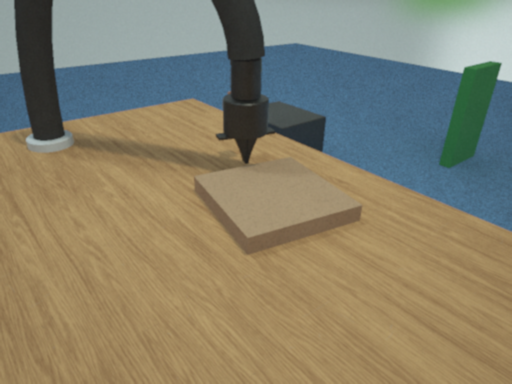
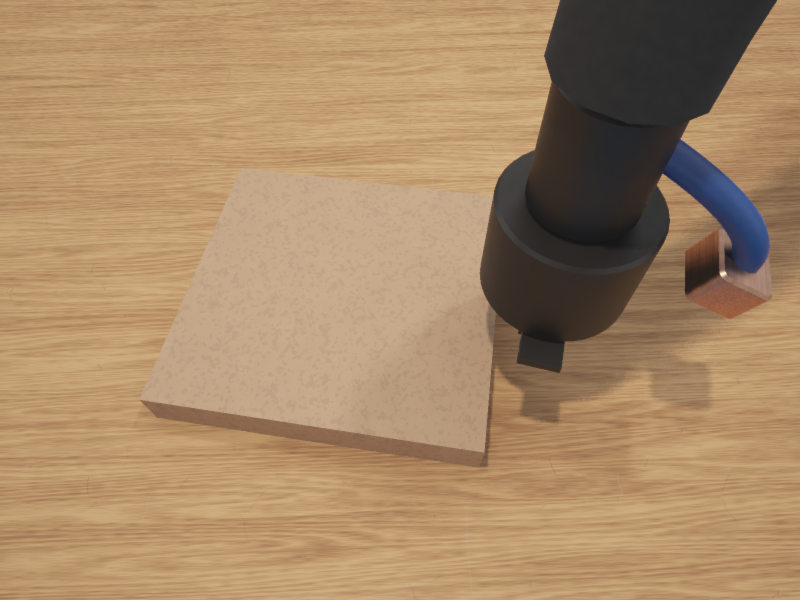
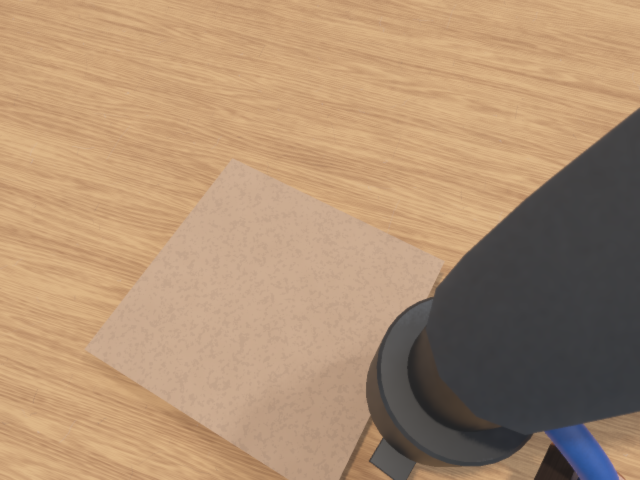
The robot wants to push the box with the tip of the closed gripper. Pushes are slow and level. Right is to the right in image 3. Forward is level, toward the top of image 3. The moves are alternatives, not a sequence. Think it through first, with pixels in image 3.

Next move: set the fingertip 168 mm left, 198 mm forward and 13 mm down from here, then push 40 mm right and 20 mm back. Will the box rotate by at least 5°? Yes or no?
Center of mass: [273, 308]
Path: [209, 177] to [251, 196]
Looking along the push, its line passes 83 mm left of the center of mass.
Pushing on the left turns it clockwise.
Answer: Yes

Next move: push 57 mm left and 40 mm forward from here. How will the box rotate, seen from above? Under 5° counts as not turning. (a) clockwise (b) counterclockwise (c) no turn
Center of mass: [273, 308]
Path: [414, 404] to [333, 347]
The line of the push goes through the center of mass.
That leaves almost no lever to turn it.
Answer: c

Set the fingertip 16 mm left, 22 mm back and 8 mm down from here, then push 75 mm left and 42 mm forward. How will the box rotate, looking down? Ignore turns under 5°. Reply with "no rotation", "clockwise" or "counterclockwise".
Center of mass: [273, 308]
Path: [392, 439] to [287, 377]
Looking along the push, its line passes 40 mm left of the center of mass.
Pushing on the left turns it clockwise.
Answer: clockwise

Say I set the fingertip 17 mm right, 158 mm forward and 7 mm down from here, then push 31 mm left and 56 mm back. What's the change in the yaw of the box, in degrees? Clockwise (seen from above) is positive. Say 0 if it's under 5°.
Center of mass: [273, 308]
Path: [416, 213] to [384, 273]
Looking along the push, its line passes 63 mm left of the center of mass.
Pushing on the left turns it clockwise.
Answer: 8

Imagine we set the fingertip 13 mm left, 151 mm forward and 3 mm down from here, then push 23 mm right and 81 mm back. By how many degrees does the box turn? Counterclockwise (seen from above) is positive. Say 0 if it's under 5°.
Center of mass: [273, 308]
Path: [383, 218] to [419, 310]
Looking along the push, its line passes 108 mm left of the center of mass.
Pushing on the left turns it clockwise.
Answer: -21
